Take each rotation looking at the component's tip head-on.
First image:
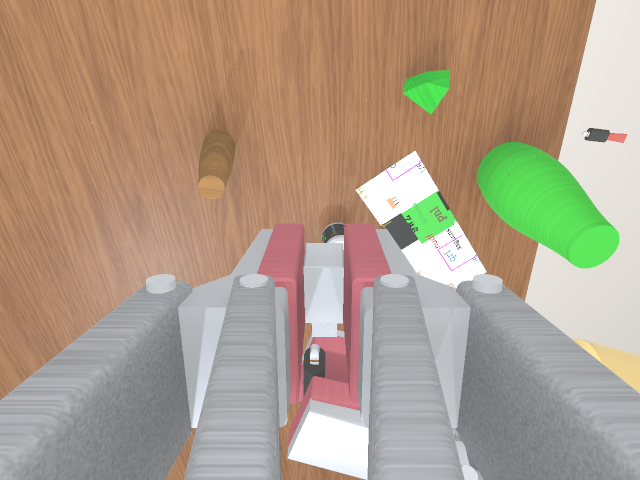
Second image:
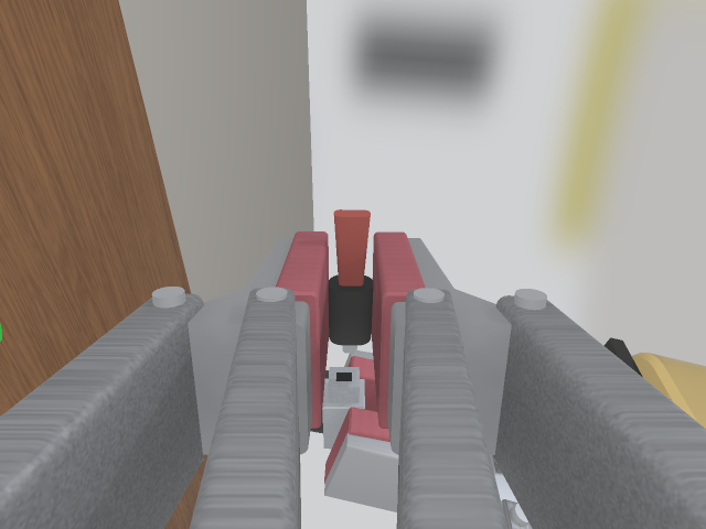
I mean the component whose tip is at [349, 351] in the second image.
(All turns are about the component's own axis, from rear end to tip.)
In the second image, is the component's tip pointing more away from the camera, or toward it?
Away

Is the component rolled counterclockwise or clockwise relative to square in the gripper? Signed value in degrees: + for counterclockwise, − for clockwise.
0
